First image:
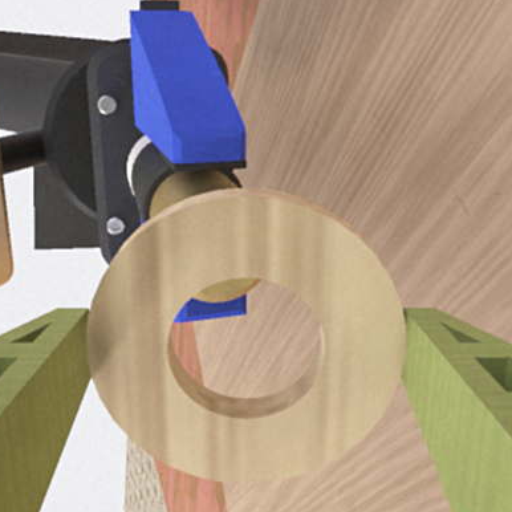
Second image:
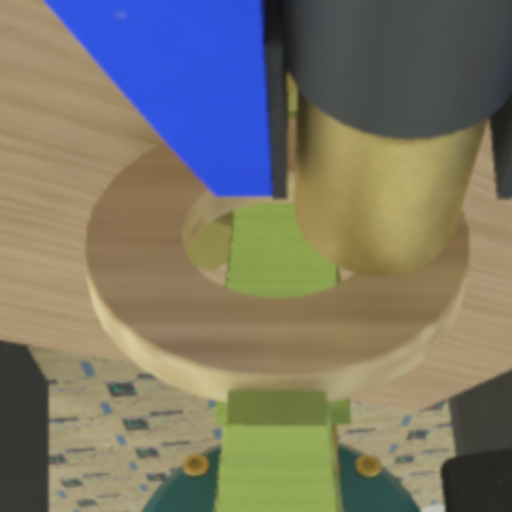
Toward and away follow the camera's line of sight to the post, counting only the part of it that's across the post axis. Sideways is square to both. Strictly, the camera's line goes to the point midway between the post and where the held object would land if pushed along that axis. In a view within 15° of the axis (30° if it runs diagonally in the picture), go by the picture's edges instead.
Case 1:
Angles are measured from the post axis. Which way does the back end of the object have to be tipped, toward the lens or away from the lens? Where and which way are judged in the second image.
Away from the lens

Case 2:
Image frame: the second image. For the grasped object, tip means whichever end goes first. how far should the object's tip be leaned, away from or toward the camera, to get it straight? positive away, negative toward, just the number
-15°

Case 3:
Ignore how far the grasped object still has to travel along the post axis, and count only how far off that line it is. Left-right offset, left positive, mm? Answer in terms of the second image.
10.9 mm

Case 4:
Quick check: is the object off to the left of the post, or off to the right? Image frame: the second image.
It's off to the left.

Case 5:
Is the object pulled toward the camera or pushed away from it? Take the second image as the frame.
pushed

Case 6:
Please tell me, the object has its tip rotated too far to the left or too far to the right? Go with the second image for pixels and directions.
Too far to the left.

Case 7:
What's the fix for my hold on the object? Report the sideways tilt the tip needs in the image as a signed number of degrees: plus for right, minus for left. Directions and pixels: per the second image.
2°

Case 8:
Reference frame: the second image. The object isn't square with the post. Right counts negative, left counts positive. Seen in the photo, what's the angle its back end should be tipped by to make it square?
2°
